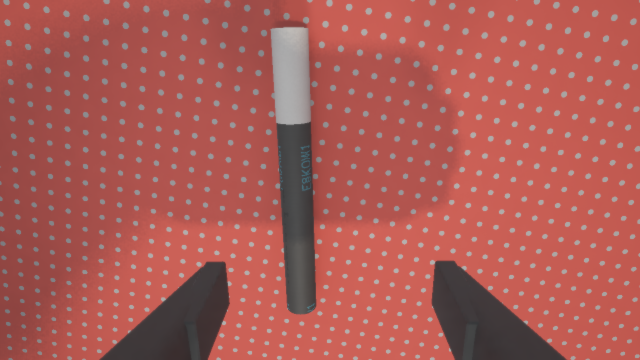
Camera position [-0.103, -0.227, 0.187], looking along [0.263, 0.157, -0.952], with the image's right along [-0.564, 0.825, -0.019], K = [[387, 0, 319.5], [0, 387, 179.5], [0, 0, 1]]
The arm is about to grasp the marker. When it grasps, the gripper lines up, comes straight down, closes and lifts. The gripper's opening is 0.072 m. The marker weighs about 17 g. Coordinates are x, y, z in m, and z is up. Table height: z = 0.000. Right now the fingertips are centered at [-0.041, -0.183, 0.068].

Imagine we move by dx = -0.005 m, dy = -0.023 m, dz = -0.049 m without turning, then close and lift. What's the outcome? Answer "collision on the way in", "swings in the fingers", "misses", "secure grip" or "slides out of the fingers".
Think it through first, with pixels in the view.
Open fingertips: [217, 191] and [373, 190]
Their height above the table: 0.019 m
Way in: clear.
Between the pads: nothing. They close 0.003 m short of it.
Answer: misses

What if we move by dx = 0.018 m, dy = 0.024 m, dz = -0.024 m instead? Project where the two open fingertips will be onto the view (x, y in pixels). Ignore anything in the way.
[268, 307] and [434, 307]

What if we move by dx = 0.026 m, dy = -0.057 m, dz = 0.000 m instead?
[48, 254] and [254, 254]
